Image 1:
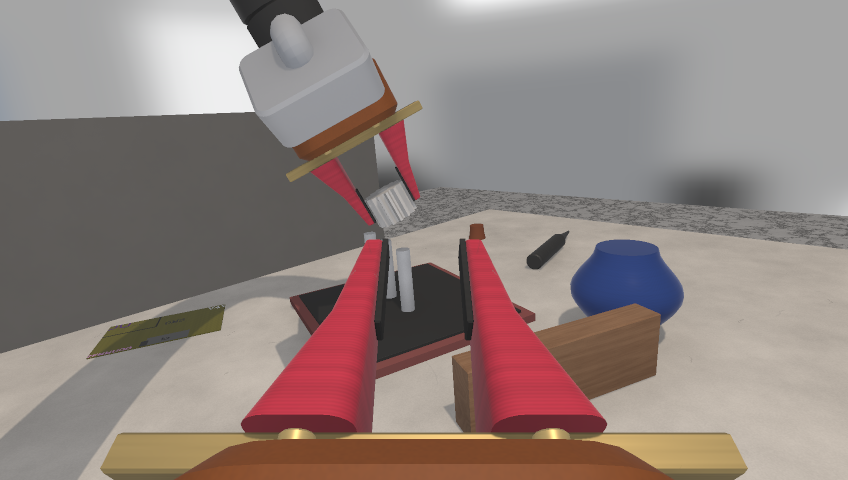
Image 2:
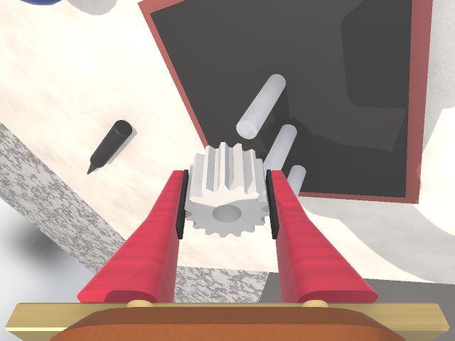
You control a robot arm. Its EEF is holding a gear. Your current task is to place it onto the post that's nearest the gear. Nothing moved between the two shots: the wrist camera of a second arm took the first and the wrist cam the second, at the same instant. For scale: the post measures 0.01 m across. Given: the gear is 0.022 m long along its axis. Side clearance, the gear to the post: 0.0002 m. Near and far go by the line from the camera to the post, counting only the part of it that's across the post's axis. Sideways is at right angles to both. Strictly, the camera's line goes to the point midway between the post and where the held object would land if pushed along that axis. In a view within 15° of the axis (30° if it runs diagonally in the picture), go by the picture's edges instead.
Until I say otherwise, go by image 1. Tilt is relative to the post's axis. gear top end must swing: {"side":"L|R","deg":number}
{"side":"R","deg":23.6}

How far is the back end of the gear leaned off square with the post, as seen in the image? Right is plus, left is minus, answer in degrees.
-23.6°

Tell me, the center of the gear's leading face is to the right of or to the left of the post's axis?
left

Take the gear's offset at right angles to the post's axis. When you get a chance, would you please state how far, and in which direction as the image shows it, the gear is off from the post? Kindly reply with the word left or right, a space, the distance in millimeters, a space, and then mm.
left 1.0 mm

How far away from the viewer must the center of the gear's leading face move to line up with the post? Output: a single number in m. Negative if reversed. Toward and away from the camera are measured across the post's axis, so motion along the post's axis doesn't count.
-0.0043

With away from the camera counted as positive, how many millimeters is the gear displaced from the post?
4.3 mm

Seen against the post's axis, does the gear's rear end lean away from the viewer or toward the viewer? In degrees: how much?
3.0° toward
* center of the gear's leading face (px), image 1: (398, 216)
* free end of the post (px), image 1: (402, 249)
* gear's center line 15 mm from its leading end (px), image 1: (388, 198)
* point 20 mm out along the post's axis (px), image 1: (400, 222)
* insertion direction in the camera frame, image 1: [0.08, 0.96, 0.26]
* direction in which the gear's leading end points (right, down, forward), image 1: [0.46, 0.83, 0.31]
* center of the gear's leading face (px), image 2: (227, 170)
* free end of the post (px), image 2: (246, 129)
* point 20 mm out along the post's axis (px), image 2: (228, 157)
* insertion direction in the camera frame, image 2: [0.40, -0.65, 0.64]
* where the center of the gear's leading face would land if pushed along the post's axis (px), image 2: (247, 138)
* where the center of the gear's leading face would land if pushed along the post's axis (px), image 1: (401, 247)

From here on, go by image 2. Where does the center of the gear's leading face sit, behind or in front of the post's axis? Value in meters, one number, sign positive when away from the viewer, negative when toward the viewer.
0.0038

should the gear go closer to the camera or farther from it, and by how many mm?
closer to the camera, 3.8 mm

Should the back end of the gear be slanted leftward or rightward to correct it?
It should be slanted leftward.

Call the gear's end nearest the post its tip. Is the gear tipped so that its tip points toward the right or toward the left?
Its tip points toward the left.
